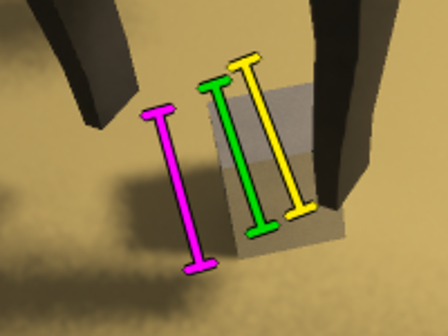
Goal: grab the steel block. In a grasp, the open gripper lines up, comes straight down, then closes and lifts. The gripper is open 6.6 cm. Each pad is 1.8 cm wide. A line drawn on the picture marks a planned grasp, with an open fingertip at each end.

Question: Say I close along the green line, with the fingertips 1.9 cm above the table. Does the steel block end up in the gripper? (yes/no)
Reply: yes
